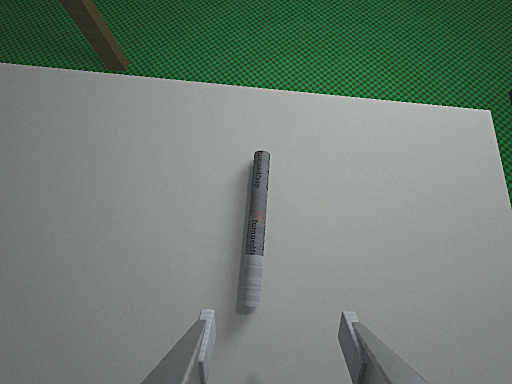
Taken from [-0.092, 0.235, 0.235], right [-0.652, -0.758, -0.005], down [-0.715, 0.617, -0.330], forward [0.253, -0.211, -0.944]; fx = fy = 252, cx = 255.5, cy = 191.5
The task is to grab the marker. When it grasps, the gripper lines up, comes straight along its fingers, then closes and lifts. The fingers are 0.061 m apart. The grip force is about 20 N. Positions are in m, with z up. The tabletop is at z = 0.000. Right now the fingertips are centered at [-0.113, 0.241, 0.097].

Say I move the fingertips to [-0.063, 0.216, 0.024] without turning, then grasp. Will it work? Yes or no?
No

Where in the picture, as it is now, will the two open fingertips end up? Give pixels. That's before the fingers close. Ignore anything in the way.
[216, 236] and [289, 237]

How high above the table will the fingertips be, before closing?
0.024 m
